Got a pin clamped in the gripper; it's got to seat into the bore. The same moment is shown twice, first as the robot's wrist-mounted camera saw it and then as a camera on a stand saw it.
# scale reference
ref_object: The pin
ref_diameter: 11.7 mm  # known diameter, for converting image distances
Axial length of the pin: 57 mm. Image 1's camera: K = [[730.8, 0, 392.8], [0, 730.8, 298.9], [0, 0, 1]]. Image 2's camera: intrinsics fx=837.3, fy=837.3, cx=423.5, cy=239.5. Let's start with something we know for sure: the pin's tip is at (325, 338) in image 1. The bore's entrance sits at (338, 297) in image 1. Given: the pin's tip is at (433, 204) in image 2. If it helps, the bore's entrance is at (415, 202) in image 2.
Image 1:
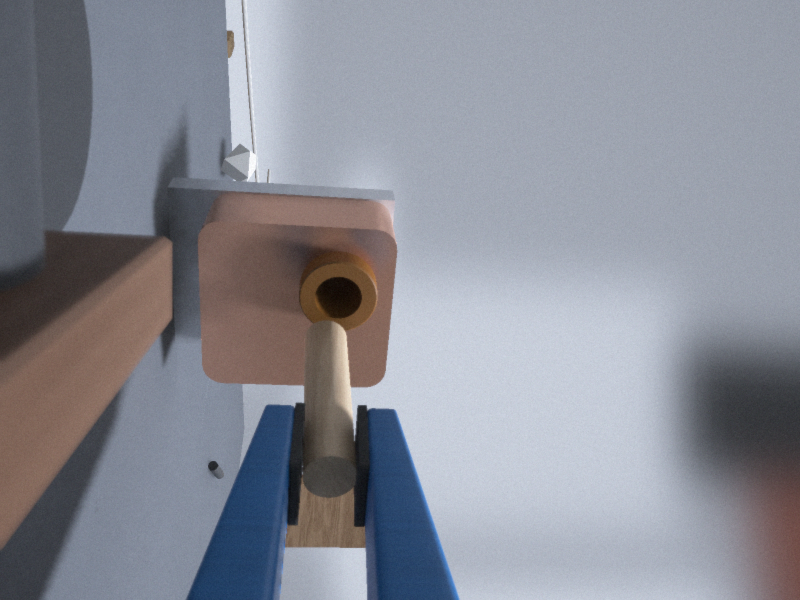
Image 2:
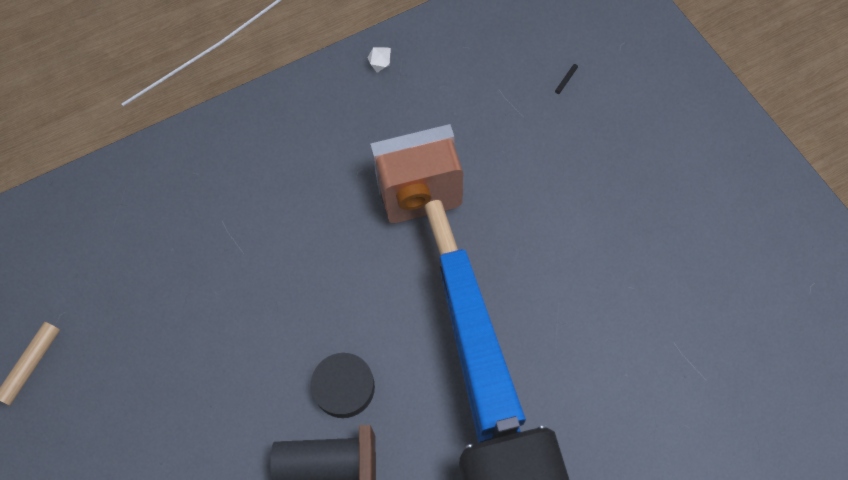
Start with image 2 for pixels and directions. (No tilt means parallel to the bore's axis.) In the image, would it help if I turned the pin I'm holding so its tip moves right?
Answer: Yes
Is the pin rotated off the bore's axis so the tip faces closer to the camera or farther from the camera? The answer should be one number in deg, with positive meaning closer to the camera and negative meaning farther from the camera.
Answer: -1
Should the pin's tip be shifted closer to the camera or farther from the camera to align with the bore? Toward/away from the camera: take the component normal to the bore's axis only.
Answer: Closer
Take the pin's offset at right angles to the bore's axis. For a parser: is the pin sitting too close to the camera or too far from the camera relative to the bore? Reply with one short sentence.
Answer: It is too far from the camera.
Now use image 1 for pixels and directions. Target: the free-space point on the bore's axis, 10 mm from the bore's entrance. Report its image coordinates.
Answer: (338, 314)
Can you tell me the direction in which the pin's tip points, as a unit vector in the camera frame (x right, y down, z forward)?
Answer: [-0.10, -0.48, 0.87]
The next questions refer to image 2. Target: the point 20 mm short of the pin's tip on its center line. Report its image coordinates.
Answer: (442, 231)
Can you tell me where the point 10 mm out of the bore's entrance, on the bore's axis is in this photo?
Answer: (419, 215)
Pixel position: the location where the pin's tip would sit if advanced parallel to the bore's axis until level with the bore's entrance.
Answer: (431, 199)
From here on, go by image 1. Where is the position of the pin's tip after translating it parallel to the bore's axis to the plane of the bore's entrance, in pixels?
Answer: (325, 331)
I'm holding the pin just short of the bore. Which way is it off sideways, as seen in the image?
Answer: Left.
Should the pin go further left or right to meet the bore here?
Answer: right
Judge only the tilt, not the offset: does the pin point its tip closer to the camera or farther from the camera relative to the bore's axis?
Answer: Closer
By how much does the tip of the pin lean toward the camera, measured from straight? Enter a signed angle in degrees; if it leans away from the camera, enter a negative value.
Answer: 2°
